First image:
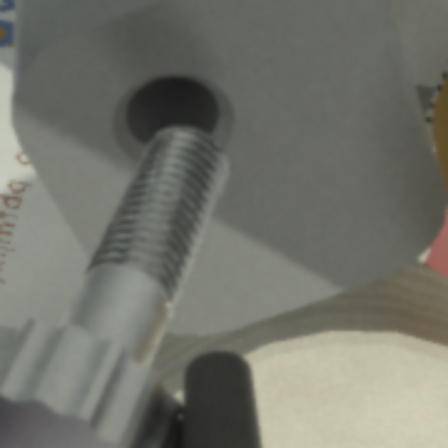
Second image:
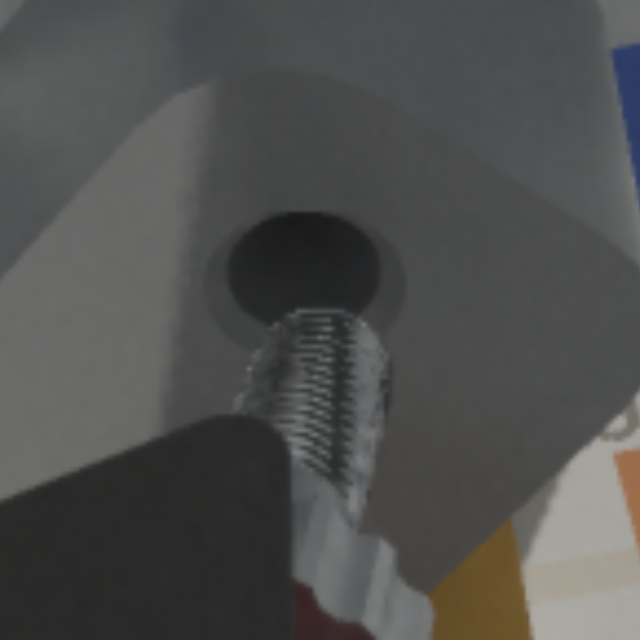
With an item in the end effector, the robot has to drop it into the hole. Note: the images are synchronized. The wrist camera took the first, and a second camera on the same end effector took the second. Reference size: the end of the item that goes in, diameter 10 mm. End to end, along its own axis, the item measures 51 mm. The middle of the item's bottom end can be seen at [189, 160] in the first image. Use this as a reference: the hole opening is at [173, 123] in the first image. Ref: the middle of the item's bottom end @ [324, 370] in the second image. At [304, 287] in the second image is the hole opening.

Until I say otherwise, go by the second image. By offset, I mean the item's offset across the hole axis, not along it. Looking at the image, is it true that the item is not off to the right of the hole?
No

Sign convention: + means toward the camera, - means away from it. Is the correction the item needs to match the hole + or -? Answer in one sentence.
The correction is +.

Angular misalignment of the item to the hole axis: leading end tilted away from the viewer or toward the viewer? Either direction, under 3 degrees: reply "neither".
Away
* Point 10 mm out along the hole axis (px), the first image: [178, 176]
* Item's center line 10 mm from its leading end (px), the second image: [306, 431]
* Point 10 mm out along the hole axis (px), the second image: [307, 381]
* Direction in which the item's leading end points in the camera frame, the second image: [0.15, -0.24, 0.96]
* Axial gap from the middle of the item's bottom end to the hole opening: 7.9 mm
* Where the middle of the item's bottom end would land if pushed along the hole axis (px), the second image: [322, 296]
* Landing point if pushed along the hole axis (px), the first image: [184, 118]

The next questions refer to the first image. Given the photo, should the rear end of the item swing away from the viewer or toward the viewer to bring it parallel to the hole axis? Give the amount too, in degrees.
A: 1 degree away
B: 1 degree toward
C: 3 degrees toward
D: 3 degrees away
D

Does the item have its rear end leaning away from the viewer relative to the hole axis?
No
